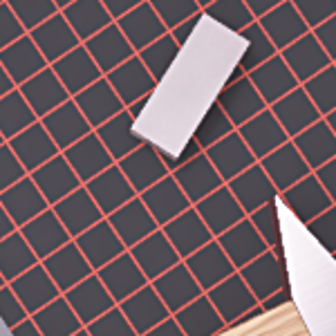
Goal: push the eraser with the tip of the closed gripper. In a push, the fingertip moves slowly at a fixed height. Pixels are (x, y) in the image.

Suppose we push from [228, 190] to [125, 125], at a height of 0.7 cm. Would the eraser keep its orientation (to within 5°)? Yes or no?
No
